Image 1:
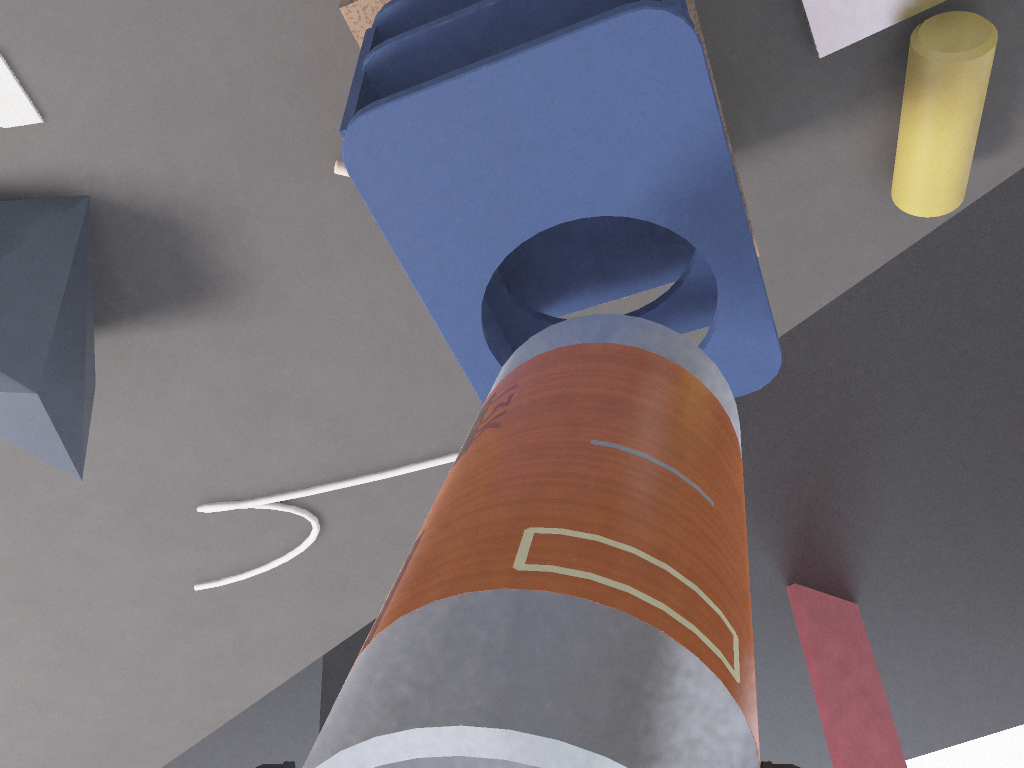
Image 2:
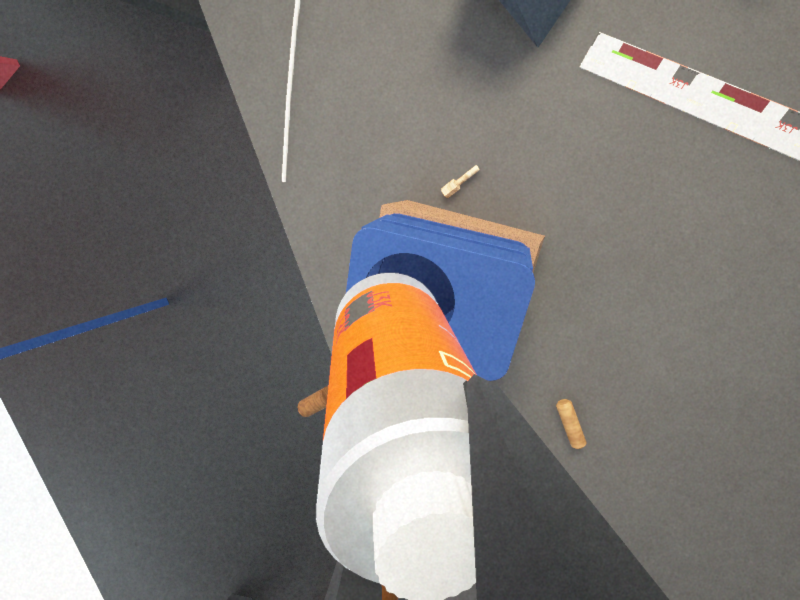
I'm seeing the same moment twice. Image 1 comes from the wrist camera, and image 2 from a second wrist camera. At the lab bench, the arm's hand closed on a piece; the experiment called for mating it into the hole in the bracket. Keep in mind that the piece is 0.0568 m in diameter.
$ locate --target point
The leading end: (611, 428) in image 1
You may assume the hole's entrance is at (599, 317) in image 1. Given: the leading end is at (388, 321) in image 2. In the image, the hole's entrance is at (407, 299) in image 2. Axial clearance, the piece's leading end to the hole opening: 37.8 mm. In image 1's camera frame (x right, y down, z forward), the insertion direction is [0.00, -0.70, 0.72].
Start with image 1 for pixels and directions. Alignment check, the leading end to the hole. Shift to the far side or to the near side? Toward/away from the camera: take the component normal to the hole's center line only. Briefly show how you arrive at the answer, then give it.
Image 1: leading end at (611, 428), hole at (599, 317)
Image 2: leading end at (388, 321), hole at (407, 299)
Let g be the gap along the axis, d the offset away from image 1's camera, and s the offset to the right in image 1
s ≈ -0.2 mm
In image 1 it looks 25.3 mm out along the axis: 0.64 g + 0.77 d = 25.3
In image 2 it looks -1.6 mm across the axis (right is positive): -0.99 d + 0.16 s = -1.6
Solving: g = 37.6 mm, d = 1.6 mm
Answer: near side
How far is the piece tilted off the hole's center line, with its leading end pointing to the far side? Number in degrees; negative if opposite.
20
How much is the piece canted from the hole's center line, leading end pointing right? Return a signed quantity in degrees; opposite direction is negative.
8
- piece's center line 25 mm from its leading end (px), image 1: (599, 484)
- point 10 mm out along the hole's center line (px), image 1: (602, 342)
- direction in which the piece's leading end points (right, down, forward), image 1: [0.19, -0.42, 0.89]
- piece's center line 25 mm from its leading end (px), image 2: (392, 342)
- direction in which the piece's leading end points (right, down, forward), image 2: [-0.13, -0.33, 0.93]
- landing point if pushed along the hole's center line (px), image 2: (405, 297)
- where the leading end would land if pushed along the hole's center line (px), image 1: (599, 322)
